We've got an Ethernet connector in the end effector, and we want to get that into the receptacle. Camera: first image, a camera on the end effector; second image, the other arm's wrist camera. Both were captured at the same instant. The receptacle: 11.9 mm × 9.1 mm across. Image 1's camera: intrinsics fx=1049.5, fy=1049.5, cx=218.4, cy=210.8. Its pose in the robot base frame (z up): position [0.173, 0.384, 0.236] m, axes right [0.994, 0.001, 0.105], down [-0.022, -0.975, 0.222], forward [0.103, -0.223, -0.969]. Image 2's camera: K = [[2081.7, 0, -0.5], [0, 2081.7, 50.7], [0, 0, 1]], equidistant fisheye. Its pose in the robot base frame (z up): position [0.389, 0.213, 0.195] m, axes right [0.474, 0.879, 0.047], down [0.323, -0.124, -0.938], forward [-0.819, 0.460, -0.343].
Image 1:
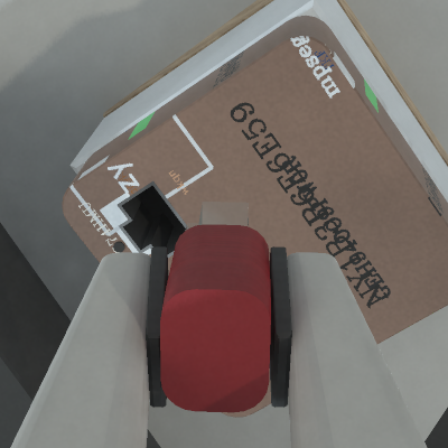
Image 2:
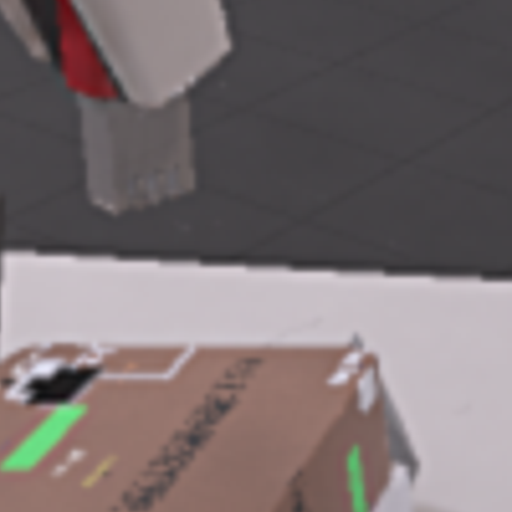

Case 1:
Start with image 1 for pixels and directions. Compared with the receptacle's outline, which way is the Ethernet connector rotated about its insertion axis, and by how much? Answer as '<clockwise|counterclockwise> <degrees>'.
clockwise 36
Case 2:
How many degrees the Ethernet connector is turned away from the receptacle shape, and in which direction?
36° clockwise
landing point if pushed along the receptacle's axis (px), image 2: (175, 391)
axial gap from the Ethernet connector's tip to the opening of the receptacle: 27.2 mm
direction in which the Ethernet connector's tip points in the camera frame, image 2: [0.10, 0.96, 0.27]
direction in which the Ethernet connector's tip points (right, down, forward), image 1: [0.04, -0.31, 0.95]
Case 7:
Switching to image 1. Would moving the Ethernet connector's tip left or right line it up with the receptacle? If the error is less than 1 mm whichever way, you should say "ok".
left
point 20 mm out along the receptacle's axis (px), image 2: (37, 247)
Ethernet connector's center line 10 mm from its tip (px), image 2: (135, 120)
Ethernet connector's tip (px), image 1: (224, 239)
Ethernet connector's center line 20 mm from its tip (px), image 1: (220, 292)
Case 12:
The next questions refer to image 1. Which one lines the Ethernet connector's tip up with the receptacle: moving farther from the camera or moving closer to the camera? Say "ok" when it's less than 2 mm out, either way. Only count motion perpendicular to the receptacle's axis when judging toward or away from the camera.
farther
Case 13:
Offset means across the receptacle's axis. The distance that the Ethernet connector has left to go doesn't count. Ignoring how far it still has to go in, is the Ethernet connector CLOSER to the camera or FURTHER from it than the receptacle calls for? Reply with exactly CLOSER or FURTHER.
CLOSER
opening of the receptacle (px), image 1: (157, 222)
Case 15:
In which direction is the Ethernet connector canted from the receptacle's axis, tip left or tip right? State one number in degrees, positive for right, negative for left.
-3
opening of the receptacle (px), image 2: (63, 385)
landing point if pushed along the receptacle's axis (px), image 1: (240, 177)
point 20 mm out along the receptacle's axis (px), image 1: (137, 269)
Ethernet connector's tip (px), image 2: (142, 195)
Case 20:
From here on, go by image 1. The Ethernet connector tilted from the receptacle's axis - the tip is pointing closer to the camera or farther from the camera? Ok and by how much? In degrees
4° farther
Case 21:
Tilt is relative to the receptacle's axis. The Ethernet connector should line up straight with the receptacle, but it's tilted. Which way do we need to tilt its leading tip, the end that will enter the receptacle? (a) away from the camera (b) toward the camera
b
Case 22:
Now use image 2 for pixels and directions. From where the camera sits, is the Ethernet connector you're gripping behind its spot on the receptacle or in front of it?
In front
